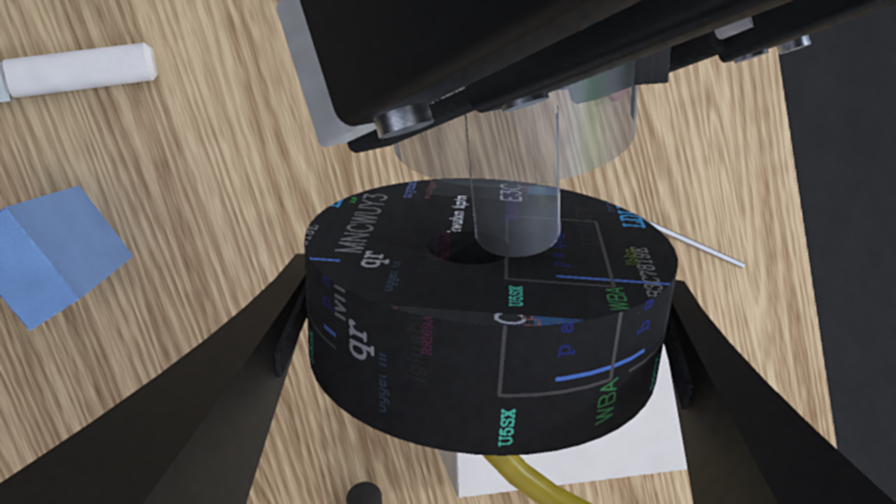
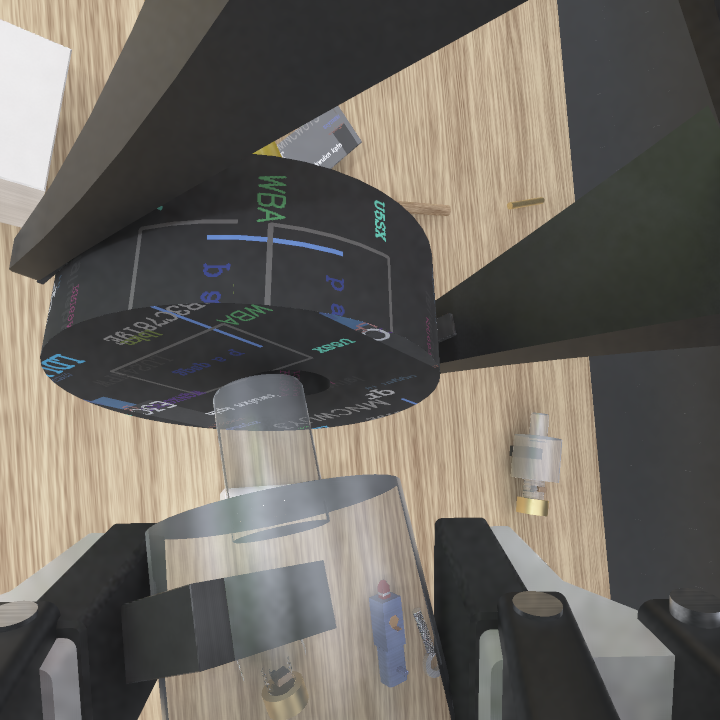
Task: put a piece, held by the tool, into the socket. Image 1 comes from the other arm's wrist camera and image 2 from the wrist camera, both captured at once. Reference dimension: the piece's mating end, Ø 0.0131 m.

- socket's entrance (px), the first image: (468, 246)
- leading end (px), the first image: (517, 235)
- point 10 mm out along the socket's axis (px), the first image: (472, 186)
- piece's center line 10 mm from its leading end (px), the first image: (514, 177)
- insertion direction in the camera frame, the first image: [-0.04, 0.91, 0.42]
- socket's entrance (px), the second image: (288, 383)
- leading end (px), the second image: (257, 390)
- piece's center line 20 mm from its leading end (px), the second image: (281, 528)
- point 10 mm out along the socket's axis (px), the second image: (287, 446)
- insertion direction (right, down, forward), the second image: [-0.02, -0.94, 0.35]
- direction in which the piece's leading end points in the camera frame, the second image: [-0.22, -0.91, 0.35]
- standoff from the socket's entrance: 3 mm
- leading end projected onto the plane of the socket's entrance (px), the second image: (258, 370)
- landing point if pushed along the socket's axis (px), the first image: (516, 253)
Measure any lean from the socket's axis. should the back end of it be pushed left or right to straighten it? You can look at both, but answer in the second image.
left
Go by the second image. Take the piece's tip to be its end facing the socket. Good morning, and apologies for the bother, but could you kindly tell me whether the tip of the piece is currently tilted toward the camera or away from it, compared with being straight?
Away
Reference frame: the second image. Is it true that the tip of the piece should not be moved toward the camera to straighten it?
No
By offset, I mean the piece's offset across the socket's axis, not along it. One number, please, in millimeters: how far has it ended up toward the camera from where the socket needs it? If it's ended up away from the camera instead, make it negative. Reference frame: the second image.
+6 mm
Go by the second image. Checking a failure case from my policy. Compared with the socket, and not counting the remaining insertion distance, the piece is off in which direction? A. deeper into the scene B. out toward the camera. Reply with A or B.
B
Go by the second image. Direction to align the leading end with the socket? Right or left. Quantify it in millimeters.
5 mm right
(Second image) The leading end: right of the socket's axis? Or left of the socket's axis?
left
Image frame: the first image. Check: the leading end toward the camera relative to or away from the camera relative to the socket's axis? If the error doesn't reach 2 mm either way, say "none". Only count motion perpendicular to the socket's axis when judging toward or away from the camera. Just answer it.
none
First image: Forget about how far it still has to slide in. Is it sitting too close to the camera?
Yes
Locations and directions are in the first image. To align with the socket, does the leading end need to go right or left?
left
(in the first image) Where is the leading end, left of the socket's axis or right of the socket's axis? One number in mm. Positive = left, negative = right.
-8
